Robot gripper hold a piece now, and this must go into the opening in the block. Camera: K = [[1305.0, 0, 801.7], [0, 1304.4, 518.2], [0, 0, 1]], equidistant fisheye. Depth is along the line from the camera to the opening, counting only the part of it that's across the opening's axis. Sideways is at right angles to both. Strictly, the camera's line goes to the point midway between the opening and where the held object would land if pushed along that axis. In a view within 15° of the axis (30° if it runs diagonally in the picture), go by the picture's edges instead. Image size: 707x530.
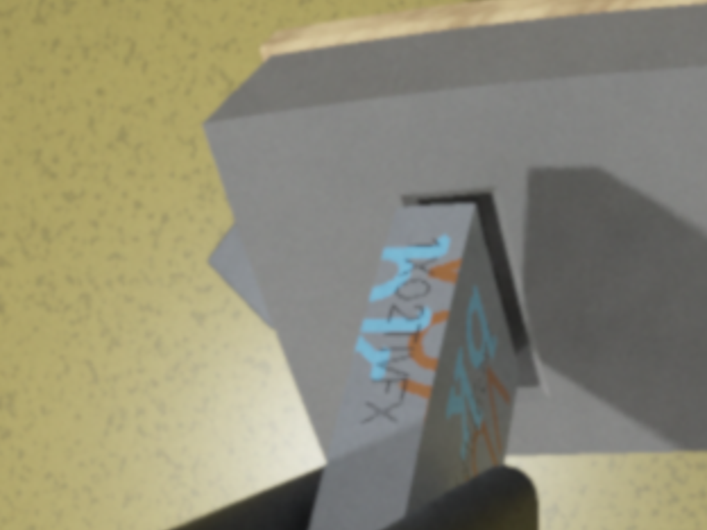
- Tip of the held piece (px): (461, 293)
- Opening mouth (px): (477, 301)
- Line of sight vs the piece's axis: 48.2 degrees

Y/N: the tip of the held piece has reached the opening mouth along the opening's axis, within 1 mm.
No
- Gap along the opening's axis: 15.5 mm
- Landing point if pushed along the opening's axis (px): (491, 238)
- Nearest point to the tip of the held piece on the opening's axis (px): (449, 359)

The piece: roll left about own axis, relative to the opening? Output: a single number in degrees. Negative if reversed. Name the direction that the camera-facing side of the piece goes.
-5.2

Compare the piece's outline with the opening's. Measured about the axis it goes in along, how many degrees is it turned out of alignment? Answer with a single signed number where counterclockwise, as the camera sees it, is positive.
-5.2 degrees

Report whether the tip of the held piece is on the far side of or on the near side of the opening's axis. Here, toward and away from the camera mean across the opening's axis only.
Near side

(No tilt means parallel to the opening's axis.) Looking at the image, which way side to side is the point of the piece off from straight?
Left

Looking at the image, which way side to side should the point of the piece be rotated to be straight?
Right

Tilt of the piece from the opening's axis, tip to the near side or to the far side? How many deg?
10.0 degrees to the near side

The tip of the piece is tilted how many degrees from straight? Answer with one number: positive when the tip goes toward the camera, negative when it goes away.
+10.0°
